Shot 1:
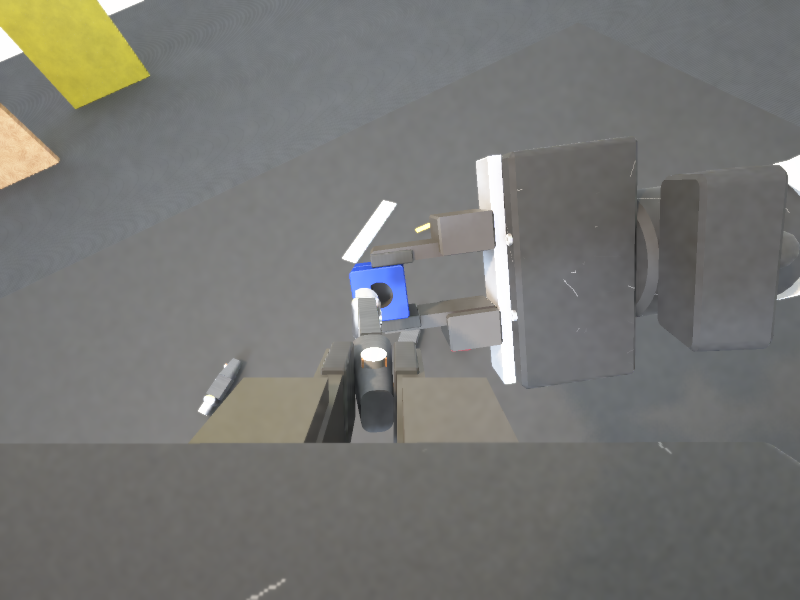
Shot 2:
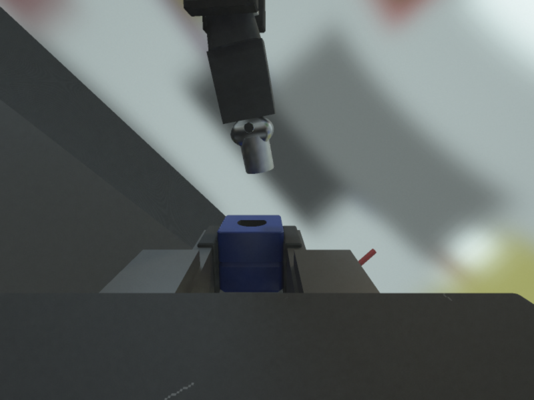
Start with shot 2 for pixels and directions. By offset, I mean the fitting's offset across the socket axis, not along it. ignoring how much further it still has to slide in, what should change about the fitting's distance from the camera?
make it closer
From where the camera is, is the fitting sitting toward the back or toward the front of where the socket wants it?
back
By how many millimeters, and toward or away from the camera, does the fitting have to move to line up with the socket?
5 mm toward the camera.
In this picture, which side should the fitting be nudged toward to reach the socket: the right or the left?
It should be nudged toward the left.
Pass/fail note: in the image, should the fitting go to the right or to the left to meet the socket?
To the left
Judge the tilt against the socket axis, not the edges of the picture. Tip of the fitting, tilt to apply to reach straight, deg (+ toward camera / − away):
5°
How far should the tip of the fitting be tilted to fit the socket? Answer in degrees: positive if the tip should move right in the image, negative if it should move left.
-11°
